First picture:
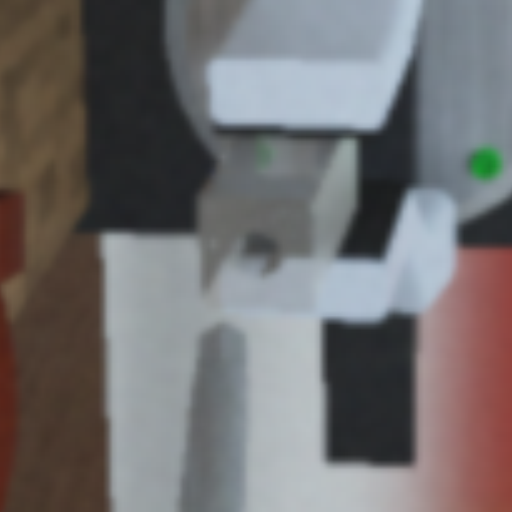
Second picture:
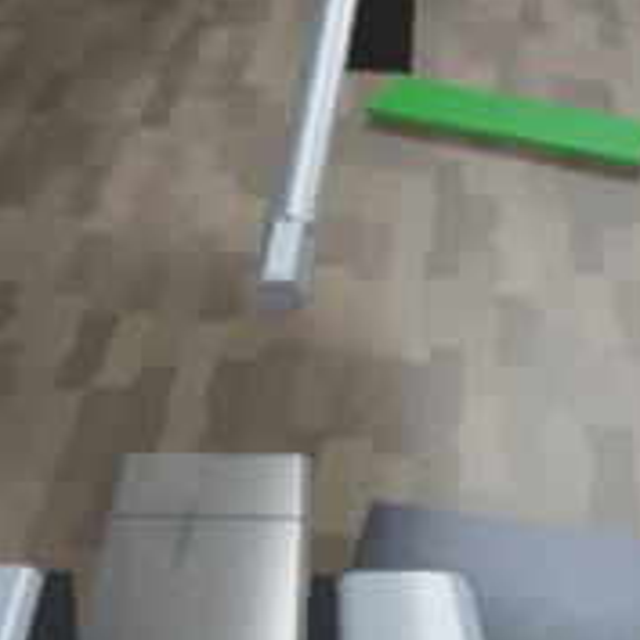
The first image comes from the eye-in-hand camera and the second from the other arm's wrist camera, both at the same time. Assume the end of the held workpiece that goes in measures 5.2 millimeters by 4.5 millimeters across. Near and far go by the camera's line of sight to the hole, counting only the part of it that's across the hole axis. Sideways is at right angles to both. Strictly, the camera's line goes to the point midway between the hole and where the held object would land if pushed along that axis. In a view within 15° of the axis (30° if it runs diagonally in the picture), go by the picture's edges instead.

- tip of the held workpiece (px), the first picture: (223, 345)
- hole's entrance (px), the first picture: (256, 255)
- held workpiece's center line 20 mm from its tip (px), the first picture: (217, 425)
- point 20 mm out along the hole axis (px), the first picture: (219, 330)
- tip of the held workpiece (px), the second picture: (277, 299)
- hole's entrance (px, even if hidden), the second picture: (218, 525)
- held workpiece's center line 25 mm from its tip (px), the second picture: (305, 156)
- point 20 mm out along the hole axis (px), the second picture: (235, 383)
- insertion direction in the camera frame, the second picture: [0.01, 0.42, -0.91]
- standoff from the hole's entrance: 30.4 mm
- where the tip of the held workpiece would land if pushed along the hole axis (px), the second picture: (263, 495)
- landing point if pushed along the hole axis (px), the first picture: (280, 228)

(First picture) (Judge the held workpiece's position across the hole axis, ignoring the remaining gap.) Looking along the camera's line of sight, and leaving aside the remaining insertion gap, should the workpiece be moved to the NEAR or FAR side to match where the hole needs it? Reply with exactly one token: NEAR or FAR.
FAR

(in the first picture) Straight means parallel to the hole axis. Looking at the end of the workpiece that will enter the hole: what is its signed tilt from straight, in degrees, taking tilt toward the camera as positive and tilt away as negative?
-9°

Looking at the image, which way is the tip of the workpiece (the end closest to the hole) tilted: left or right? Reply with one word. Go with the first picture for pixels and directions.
left

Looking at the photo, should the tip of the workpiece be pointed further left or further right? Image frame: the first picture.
It should be pointed further right.
